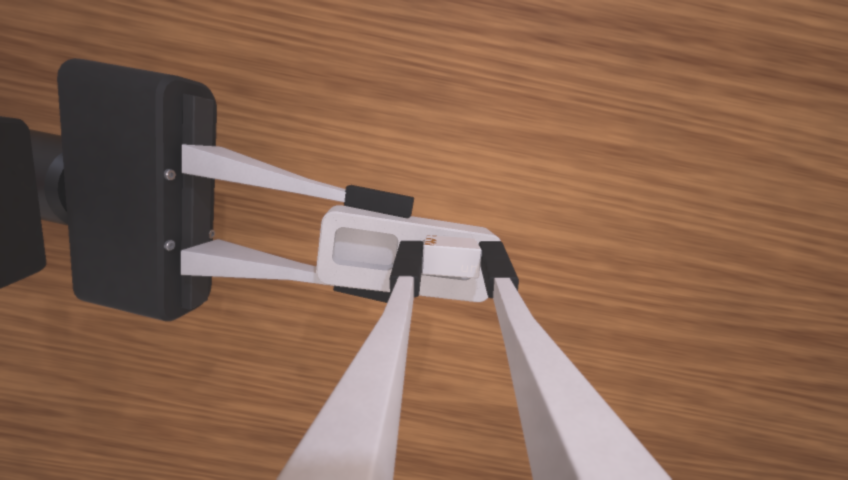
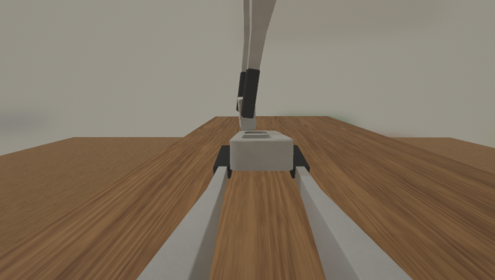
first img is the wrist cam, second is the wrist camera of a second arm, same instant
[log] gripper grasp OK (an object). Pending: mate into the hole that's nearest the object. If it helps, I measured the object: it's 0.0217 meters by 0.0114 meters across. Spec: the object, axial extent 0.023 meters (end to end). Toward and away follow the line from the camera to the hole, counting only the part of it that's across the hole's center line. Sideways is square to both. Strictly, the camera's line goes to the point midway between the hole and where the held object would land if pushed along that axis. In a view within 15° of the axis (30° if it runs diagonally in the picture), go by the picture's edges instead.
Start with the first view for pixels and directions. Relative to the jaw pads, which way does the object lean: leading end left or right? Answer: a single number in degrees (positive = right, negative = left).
0.0
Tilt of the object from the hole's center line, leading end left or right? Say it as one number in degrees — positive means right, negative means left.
+5.6
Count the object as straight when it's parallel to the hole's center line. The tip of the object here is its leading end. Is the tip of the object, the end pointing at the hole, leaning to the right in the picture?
Yes
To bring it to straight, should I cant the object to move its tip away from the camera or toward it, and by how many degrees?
Tip toward the camera, 9.1°
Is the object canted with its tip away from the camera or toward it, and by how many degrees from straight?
Tip away from the camera, 9.1°
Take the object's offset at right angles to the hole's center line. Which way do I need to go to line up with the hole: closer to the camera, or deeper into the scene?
Deeper into the scene.
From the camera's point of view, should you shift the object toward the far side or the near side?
The far side
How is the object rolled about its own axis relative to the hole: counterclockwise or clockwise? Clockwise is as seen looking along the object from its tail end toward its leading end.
counterclockwise
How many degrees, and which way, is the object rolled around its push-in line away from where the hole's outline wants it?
6.1° counterclockwise.
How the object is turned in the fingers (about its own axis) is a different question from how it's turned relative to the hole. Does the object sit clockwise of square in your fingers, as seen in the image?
Yes
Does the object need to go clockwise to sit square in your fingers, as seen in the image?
No
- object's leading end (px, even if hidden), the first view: (449,249)
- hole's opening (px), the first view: (446,260)
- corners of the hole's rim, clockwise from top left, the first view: (420,237), (479,246), (471,281), (413,274)
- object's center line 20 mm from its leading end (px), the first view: (451,260)
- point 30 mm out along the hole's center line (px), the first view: (461,286)
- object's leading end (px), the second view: (247,127)
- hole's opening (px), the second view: (255,132)
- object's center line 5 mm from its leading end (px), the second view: (247,121)
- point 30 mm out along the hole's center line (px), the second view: (255,93)
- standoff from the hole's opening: 4 mm
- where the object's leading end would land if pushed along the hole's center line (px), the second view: (247,132)
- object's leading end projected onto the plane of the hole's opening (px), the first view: (448,246)
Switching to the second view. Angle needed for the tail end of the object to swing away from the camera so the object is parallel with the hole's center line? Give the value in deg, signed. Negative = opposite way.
+10.2
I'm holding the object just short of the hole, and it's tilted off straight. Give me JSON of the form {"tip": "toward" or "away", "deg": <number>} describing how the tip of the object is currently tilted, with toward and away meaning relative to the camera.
{"tip": "away", "deg": 10.2}
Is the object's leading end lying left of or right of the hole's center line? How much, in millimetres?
left, 6 mm
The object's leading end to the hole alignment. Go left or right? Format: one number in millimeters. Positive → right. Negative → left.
+6
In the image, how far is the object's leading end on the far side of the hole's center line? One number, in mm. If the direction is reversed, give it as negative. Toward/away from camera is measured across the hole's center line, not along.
-1
